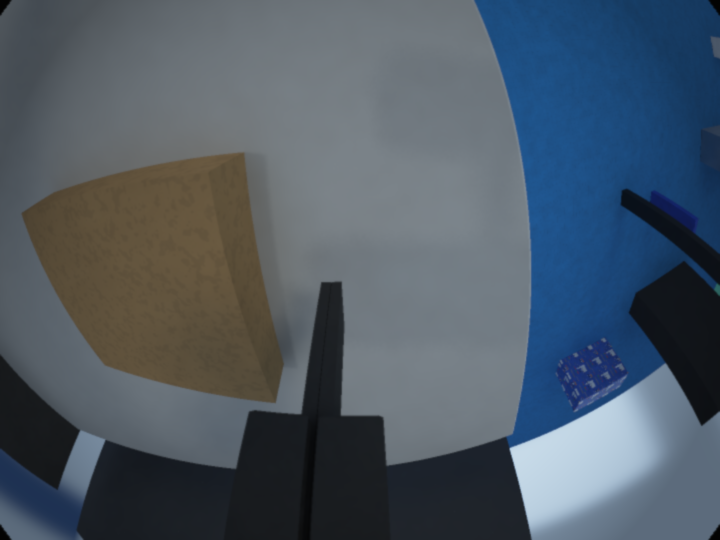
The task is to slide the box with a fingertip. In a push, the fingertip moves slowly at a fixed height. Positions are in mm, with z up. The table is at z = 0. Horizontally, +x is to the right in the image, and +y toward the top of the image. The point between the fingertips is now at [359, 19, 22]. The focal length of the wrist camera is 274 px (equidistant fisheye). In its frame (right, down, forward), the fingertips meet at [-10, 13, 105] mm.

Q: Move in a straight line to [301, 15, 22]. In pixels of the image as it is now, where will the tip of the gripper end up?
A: [204, 307]

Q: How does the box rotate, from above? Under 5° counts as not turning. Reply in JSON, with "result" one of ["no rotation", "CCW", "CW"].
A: {"result": "no rotation"}

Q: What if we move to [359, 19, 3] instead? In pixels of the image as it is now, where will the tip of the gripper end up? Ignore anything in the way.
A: [336, 275]

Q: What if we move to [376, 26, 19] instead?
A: [377, 283]
